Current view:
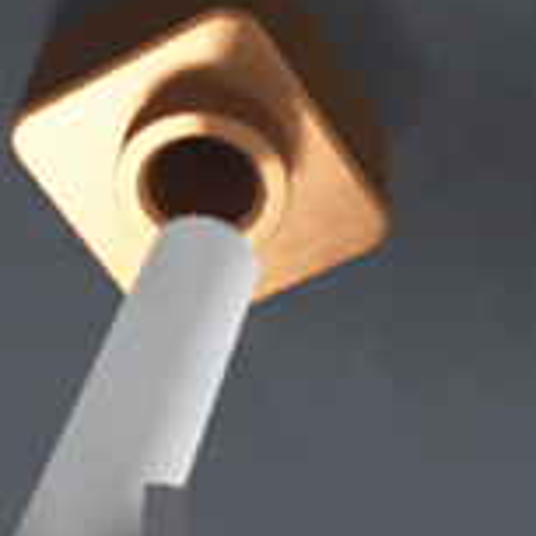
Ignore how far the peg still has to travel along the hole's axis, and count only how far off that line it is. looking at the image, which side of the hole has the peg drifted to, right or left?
right

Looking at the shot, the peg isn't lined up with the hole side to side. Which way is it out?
Right

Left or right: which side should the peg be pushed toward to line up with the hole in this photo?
left

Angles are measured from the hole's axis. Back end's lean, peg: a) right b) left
b

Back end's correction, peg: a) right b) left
a

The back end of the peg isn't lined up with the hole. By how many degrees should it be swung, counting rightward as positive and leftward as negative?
+8°

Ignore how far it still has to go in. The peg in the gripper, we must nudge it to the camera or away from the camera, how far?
Away from the camera, 1 mm.

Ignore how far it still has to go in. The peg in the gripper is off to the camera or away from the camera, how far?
To the camera, 1 mm.
